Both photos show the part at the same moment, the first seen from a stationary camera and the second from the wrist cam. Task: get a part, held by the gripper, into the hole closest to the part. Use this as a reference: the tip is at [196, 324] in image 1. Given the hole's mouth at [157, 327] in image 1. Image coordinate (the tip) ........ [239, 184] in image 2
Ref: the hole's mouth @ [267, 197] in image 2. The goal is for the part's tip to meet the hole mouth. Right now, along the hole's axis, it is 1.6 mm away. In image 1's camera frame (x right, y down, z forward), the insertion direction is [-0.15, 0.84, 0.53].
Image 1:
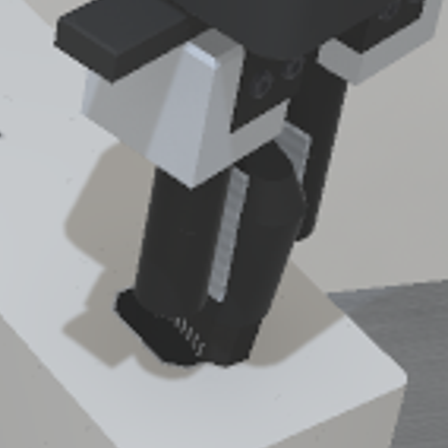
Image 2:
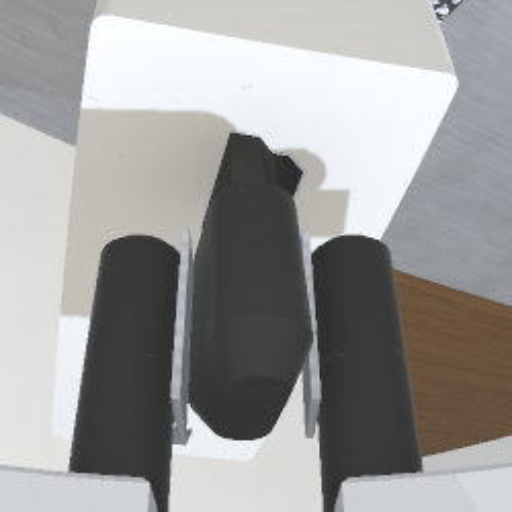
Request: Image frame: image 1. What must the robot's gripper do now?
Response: Tilt the part's back end 5° left and 6° farther from the camera, pivoting on its tip. Shift the part 7.0 mm left and 1.3 mm closer to the camera. Then guide it straight in.
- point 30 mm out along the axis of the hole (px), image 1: [181, 199]
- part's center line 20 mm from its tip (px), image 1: [222, 250]
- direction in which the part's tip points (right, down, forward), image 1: [-0.23, 0.76, 0.61]
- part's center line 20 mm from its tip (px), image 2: [243, 269]
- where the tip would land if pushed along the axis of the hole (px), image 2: [239, 177]
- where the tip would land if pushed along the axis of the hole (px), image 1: [195, 330]
